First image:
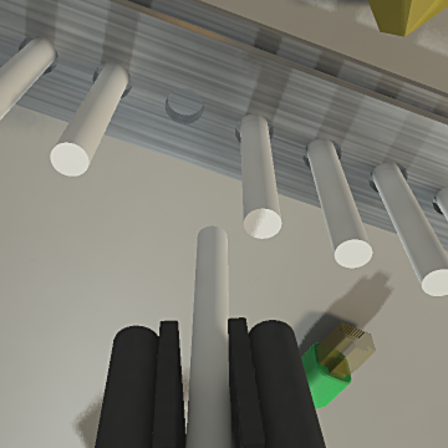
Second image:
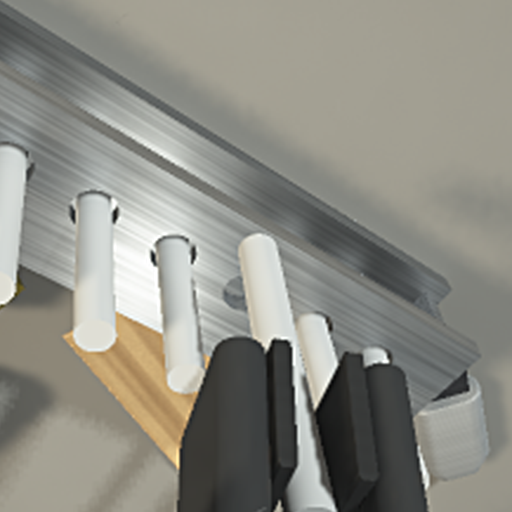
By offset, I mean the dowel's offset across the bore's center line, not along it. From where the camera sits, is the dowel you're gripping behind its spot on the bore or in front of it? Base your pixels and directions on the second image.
In front
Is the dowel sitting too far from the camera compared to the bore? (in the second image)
No
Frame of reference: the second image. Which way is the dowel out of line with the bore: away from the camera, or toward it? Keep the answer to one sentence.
It is out of line toward the camera.
